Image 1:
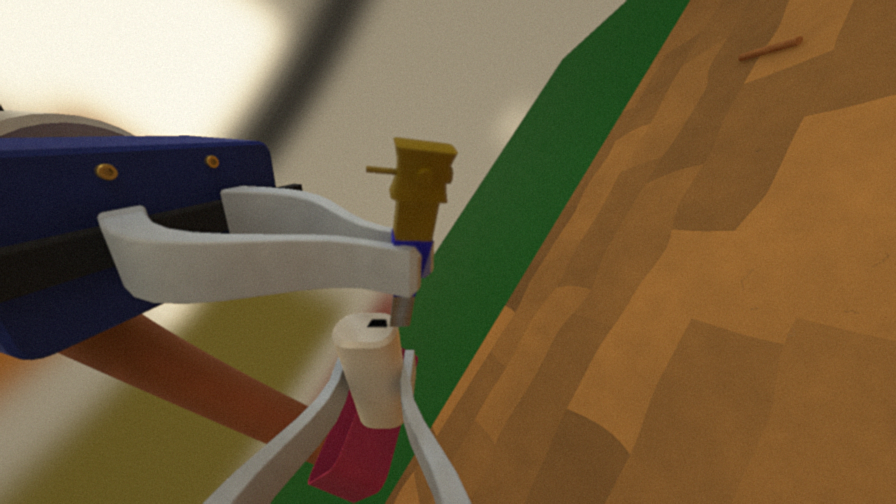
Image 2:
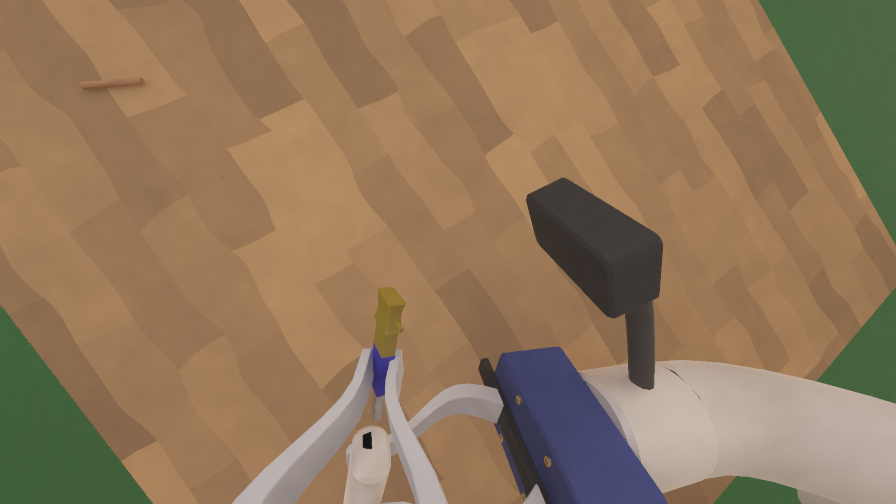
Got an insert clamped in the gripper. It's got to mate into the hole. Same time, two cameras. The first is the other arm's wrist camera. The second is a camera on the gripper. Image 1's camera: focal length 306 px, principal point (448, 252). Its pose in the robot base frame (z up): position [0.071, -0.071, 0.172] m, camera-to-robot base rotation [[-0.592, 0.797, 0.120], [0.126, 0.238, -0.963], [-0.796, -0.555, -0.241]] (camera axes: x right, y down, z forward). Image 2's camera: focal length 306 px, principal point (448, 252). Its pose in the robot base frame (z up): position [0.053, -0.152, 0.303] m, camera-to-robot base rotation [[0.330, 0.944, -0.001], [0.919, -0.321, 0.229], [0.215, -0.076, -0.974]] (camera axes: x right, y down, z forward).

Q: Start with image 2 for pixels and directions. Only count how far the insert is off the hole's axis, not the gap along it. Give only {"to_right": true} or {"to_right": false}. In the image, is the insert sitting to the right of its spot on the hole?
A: {"to_right": true}
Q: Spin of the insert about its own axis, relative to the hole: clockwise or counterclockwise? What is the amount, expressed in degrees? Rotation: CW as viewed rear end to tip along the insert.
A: counterclockwise, 14°
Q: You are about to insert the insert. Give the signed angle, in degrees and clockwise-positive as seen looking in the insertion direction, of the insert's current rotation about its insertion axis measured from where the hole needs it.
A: -14°
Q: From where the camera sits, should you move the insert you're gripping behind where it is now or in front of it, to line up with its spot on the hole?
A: In front
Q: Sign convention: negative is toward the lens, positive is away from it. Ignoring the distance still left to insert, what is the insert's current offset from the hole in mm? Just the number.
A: 9.7
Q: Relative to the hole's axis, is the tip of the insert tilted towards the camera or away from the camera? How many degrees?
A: towards, 11°
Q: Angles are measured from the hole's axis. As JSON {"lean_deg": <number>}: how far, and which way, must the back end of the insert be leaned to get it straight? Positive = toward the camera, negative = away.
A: {"lean_deg": 11}
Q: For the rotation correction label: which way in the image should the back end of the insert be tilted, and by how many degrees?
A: Right, 3°
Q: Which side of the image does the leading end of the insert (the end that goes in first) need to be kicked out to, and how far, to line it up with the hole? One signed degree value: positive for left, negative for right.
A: 3°
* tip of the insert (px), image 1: (399, 322)
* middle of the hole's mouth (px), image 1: (378, 323)
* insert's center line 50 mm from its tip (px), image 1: (417, 203)
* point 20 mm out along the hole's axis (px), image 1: (370, 285)
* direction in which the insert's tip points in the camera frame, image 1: [-0.19, 0.80, 0.58]
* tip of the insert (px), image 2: (375, 415)
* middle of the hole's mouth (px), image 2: (367, 440)
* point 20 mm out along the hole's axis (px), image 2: (371, 416)
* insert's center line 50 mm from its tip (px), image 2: (386, 328)
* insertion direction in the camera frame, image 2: [-0.23, 0.84, 0.49]
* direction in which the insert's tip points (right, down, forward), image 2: [-0.18, 0.93, 0.33]
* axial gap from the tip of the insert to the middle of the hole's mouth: 4.5 mm
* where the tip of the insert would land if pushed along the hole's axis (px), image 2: (373, 420)
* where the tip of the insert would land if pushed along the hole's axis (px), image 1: (400, 330)
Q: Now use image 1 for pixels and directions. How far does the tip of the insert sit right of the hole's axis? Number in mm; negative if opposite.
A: 7.8
